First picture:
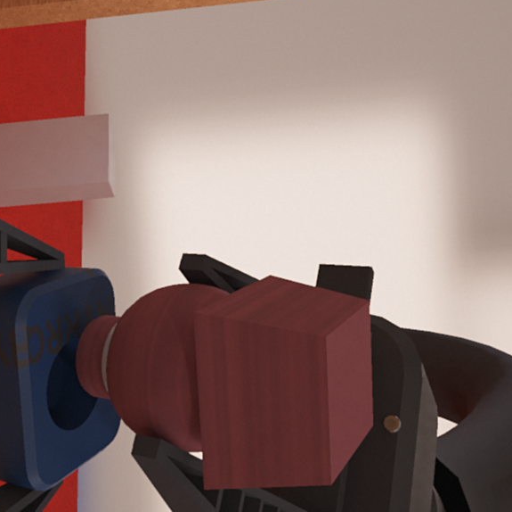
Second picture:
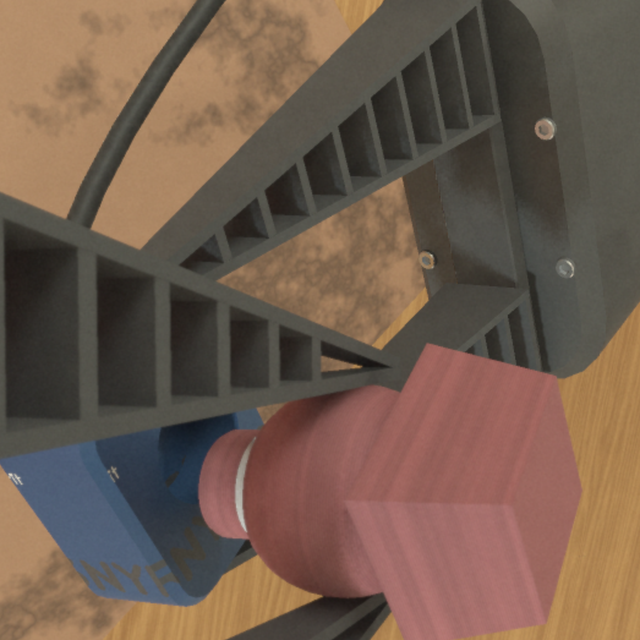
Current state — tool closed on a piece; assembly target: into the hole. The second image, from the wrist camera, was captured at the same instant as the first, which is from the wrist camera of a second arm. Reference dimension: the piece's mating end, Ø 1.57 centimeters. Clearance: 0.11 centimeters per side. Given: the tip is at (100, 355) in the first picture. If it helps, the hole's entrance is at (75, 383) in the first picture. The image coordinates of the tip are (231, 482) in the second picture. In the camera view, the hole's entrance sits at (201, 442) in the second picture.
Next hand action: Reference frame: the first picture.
Tilt the piece's back end 2 degrees away from the camera, pivoting on its tip. Move the piece 6 mm down in the image. Then slide it straight in.
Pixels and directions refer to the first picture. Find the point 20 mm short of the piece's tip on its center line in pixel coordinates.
(190, 366)
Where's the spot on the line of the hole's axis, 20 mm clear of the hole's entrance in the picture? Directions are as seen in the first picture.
(165, 397)
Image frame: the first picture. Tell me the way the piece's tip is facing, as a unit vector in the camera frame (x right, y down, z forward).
[-0.86, -0.01, 0.51]
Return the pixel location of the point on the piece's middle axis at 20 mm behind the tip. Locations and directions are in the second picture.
(353, 488)
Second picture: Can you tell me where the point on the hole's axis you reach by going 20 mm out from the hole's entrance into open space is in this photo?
(318, 447)
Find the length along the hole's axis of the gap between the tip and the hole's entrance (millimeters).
4
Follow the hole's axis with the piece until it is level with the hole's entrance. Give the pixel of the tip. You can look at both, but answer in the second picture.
(206, 481)
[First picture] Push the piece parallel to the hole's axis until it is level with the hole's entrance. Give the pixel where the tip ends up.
(81, 353)
